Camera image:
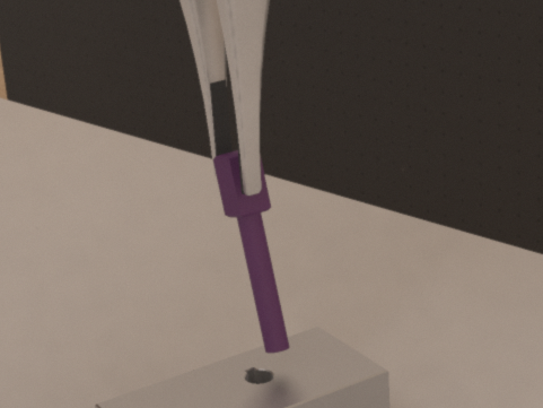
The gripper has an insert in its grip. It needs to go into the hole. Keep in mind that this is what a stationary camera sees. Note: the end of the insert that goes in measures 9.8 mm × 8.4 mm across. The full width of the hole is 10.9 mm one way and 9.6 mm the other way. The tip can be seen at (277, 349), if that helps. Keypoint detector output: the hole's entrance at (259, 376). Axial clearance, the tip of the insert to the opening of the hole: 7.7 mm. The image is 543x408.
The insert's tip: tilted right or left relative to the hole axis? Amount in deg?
Right, 8°
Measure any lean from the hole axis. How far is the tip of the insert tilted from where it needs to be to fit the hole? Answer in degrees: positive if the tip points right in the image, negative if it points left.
+8°
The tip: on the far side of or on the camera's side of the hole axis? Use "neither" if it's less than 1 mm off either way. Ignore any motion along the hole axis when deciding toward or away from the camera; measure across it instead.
Far side
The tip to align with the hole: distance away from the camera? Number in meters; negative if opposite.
-0.0039
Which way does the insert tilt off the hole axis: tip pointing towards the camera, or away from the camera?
Towards
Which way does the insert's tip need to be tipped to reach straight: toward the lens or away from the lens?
Away from the lens, by 15°.
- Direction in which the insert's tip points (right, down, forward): [0.21, 0.97, 0.08]
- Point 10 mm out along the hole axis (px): (257, 350)
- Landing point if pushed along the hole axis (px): (278, 369)
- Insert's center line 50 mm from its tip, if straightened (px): (267, 213)
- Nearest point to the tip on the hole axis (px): (257, 356)
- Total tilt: 17°
